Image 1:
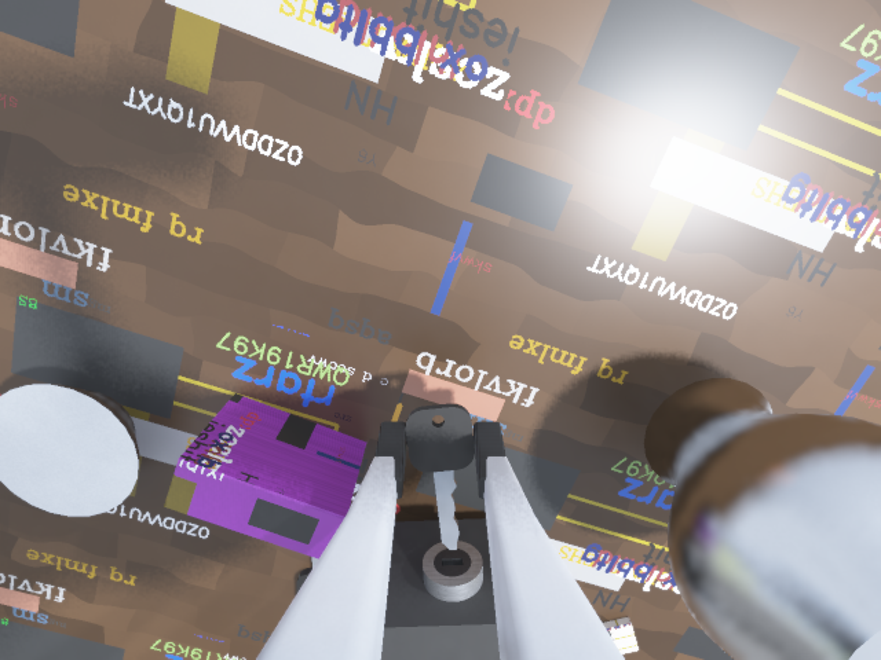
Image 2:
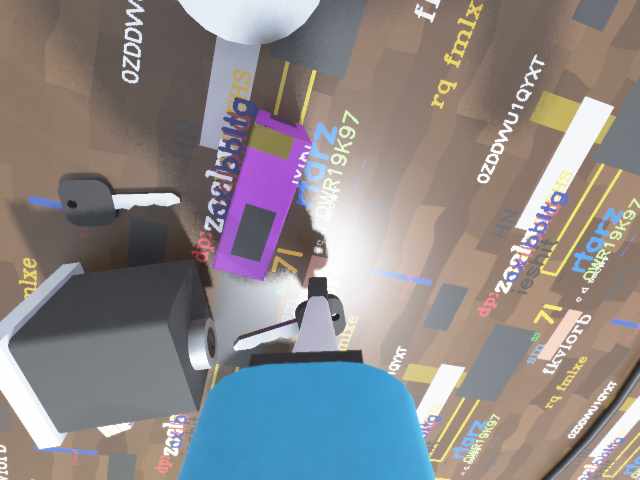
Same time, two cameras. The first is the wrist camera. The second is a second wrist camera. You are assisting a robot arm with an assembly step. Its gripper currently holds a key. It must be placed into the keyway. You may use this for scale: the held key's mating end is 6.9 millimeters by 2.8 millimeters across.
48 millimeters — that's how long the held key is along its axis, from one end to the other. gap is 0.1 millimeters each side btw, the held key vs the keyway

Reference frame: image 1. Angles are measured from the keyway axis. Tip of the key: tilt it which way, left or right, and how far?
4° to the left
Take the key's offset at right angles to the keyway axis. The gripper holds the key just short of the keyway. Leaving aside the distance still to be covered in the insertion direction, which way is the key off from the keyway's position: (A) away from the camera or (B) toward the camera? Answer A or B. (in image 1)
B
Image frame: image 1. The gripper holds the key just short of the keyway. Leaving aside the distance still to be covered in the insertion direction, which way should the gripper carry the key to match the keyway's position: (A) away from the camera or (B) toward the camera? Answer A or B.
A
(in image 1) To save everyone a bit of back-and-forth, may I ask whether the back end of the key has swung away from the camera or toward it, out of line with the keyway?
Away
